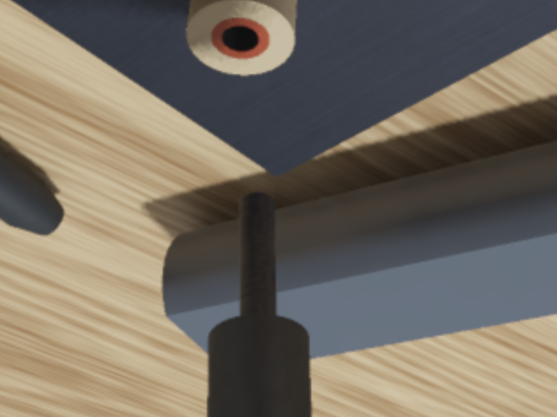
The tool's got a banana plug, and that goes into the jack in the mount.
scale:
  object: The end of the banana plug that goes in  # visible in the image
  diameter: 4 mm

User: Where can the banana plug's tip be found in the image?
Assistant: (256, 198)
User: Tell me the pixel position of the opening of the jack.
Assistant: (240, 38)
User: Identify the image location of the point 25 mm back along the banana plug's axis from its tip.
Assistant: (259, 398)
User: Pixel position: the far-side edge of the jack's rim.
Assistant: (239, 51)
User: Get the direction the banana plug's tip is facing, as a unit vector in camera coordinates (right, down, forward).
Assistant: [-0.01, -0.86, 0.52]
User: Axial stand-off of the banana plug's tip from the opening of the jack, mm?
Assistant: 24 mm
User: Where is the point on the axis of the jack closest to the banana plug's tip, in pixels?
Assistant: (226, 196)
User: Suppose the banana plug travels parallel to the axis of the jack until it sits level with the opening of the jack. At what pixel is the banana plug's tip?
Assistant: (268, 40)
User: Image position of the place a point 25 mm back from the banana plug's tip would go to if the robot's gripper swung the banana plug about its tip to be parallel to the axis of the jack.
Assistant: (241, 397)
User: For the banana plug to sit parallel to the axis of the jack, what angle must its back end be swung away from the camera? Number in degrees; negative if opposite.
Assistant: 0
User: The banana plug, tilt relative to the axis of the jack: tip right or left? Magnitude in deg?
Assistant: left, 4°
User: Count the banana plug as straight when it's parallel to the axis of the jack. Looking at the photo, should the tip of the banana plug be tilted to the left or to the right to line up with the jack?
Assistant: To the right.
